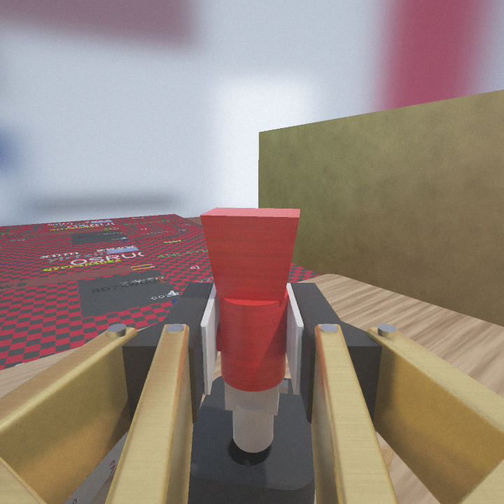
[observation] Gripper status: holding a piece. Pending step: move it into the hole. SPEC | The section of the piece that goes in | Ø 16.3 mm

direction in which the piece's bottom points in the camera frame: [0.00, 0.97, 0.26]
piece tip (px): (253, 436)
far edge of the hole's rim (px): (249, 429)
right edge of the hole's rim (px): (269, 445)

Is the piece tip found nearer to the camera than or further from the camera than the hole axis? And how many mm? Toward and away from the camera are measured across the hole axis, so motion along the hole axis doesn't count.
nearer, 2 mm

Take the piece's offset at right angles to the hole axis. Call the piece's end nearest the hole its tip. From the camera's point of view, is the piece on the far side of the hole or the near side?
The near side
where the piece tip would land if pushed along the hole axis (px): (253, 450)
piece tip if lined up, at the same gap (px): (249, 432)
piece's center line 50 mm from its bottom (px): (253, 324)
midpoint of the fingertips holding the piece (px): (252, 310)
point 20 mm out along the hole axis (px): (248, 405)
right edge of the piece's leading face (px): (272, 436)
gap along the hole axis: 7 mm

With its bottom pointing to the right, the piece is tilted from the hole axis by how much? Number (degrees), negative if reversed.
0.0

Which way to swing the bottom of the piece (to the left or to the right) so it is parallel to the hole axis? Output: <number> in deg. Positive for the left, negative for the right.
0.0
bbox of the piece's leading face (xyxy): [234, 421, 272, 452]

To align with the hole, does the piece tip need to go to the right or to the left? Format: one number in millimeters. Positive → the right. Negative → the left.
-2

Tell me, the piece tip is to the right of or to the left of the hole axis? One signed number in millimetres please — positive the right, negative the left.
2
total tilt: 0.0°
